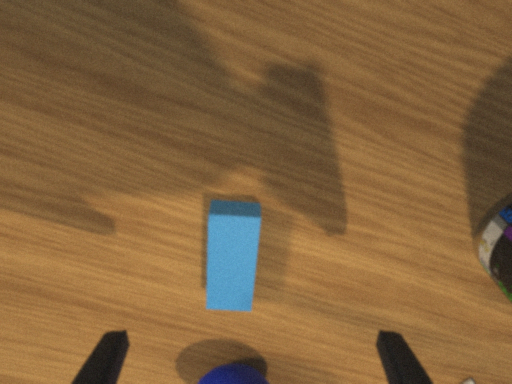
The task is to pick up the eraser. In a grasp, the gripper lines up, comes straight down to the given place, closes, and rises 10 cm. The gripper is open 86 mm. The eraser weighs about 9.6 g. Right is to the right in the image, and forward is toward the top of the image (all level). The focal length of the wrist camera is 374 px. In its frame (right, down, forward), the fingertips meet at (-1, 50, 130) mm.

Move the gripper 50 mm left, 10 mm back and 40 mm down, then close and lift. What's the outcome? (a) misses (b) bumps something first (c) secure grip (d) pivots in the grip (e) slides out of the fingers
b

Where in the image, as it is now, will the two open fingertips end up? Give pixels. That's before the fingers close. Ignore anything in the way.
(47, 279) and (238, 280)

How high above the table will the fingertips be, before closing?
7 mm
